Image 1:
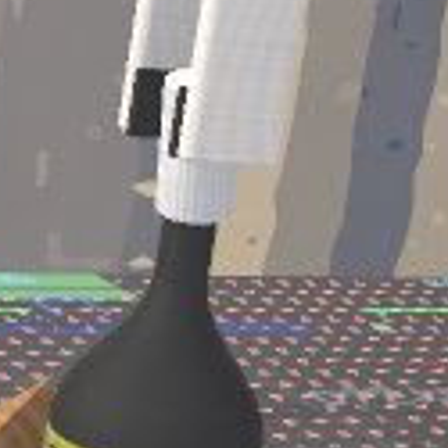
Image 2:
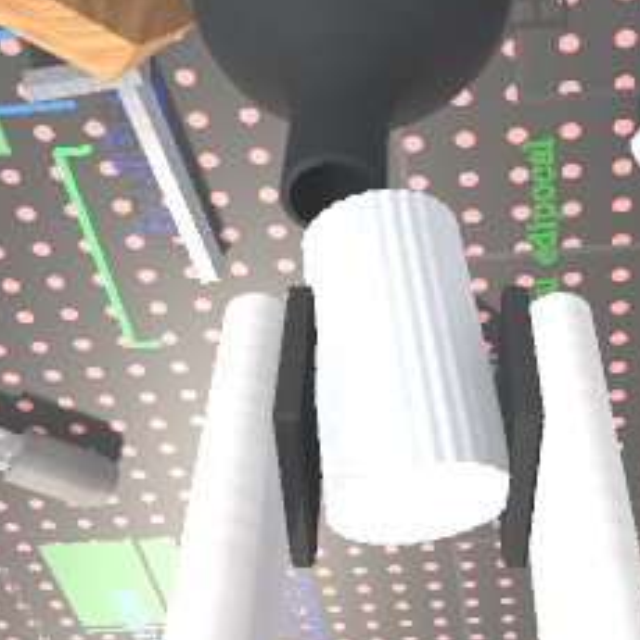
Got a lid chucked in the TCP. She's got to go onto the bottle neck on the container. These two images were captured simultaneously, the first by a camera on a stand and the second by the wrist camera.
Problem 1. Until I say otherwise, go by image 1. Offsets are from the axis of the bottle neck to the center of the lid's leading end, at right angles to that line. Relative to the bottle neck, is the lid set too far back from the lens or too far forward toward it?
Too far forward toward the lens, 6 mm.

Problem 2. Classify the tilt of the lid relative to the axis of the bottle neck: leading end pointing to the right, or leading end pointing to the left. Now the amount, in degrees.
4° right

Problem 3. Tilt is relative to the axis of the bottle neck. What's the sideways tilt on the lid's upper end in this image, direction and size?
Left, 4°

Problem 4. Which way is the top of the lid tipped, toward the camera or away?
toward

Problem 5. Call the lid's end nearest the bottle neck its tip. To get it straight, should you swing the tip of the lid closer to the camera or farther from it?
closer

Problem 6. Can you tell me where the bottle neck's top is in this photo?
(190, 220)

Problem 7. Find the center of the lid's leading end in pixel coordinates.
(194, 208)

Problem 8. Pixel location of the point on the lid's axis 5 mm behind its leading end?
(196, 187)

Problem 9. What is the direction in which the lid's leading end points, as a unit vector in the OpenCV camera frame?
[-0.06, 0.87, 0.48]

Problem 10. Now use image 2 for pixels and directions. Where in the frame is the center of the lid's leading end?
(380, 238)

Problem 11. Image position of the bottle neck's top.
(333, 198)

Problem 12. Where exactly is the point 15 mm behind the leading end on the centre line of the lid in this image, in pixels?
(399, 358)

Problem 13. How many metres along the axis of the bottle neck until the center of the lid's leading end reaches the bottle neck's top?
0.004 m

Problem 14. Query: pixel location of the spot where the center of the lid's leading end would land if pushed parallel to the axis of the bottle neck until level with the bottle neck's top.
(381, 214)

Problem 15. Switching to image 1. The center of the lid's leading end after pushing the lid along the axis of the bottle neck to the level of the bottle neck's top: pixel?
(191, 225)
